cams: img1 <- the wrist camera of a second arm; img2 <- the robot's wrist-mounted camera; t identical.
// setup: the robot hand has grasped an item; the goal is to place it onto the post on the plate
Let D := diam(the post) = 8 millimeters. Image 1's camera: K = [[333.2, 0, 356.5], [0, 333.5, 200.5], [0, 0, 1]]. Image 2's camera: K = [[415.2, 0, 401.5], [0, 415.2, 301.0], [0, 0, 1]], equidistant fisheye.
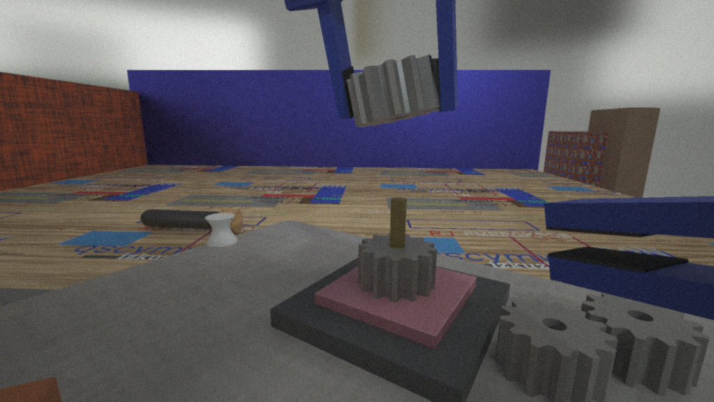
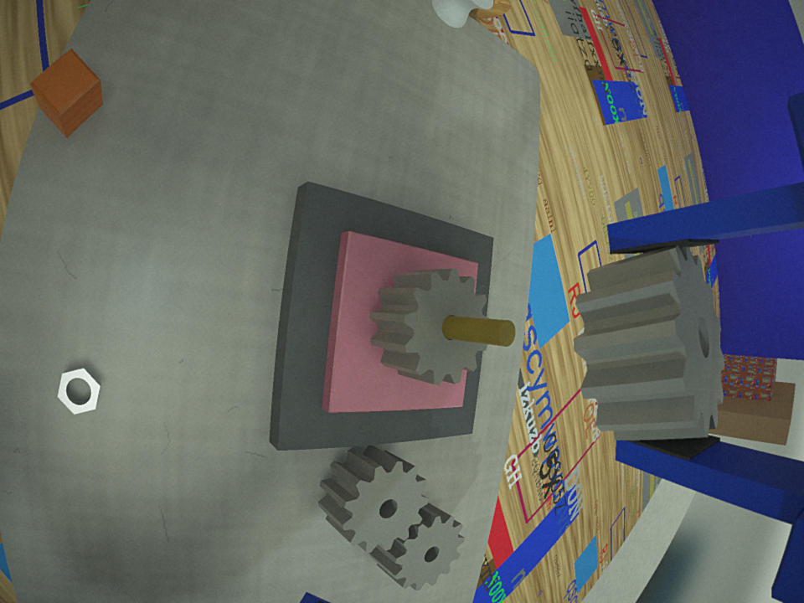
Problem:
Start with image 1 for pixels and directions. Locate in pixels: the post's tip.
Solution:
(398, 198)
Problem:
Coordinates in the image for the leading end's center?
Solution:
(399, 117)
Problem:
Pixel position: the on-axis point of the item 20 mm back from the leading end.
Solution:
(391, 73)
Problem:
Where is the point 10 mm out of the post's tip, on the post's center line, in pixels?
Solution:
(399, 179)
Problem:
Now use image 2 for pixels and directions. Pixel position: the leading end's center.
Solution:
(618, 351)
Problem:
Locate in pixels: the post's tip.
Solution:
(507, 333)
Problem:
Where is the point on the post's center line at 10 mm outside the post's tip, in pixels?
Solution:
(534, 336)
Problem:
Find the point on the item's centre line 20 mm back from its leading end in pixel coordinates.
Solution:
(700, 337)
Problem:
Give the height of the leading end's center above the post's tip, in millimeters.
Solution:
39.1 mm
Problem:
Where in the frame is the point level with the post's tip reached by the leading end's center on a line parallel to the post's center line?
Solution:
(493, 337)
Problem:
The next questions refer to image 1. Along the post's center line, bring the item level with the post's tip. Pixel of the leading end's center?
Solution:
(396, 201)
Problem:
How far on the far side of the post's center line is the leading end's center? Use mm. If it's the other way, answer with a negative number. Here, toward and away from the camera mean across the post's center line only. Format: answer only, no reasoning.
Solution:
-6.1
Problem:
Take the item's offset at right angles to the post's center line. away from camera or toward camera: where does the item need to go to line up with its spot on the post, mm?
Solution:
away from camera, 6.1 mm
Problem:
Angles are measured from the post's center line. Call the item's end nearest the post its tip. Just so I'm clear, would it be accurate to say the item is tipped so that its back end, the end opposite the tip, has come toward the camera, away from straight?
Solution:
No
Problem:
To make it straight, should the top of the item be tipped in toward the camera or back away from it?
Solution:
It should be tipped 3 degrees in toward the camera.
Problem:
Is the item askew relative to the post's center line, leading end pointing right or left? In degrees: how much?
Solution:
right, 12°
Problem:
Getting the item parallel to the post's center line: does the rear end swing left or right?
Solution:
right
